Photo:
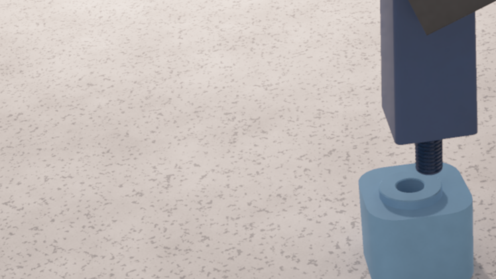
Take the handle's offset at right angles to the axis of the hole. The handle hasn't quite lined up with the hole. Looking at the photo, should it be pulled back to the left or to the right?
It should be pulled back to the left.

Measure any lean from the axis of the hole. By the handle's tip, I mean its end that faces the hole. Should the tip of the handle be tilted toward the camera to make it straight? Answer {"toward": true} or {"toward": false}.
{"toward": true}

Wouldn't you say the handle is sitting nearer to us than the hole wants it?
Yes
